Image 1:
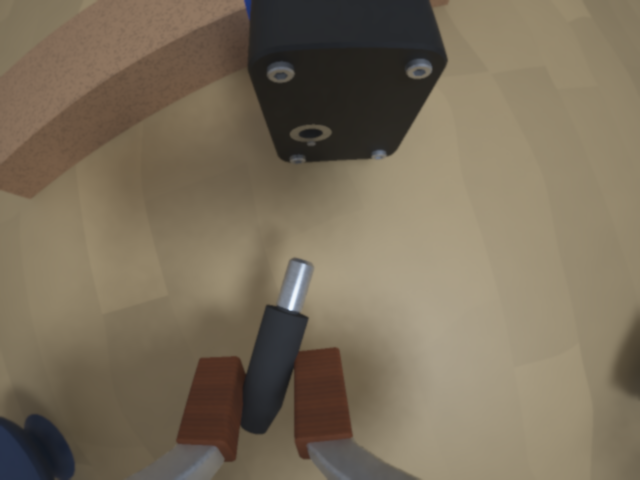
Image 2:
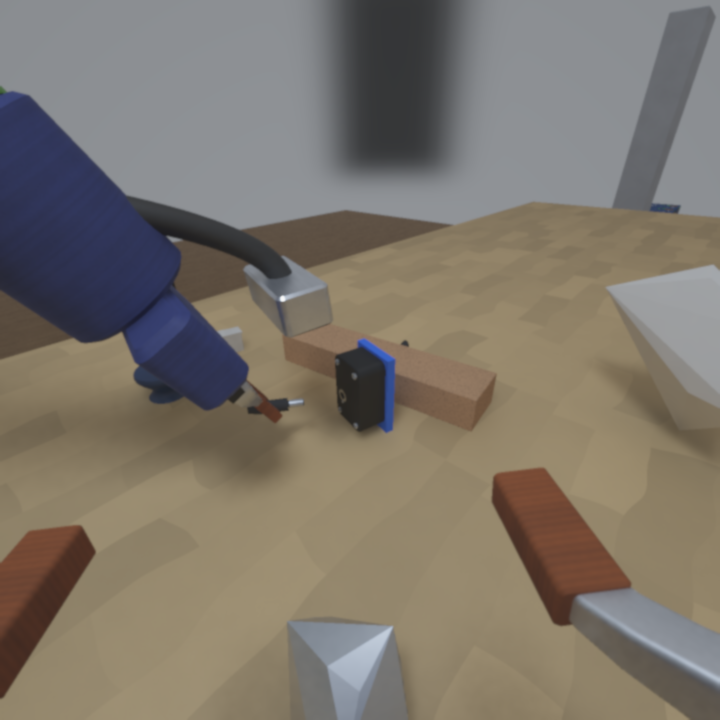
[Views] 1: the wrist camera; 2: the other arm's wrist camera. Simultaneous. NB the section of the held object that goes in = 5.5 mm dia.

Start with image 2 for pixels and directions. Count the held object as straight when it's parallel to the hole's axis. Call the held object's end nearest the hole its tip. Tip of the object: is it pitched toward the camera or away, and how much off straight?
Toward, 16°
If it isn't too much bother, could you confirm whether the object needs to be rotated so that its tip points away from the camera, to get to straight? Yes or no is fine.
Yes
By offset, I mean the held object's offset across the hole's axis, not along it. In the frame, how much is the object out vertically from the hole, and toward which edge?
5.3 mm, toward the top edge
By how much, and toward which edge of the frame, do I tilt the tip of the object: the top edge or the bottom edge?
13° toward the top edge
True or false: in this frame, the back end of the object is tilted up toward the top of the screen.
True
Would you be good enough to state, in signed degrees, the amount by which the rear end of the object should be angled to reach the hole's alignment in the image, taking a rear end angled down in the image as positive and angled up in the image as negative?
+13°
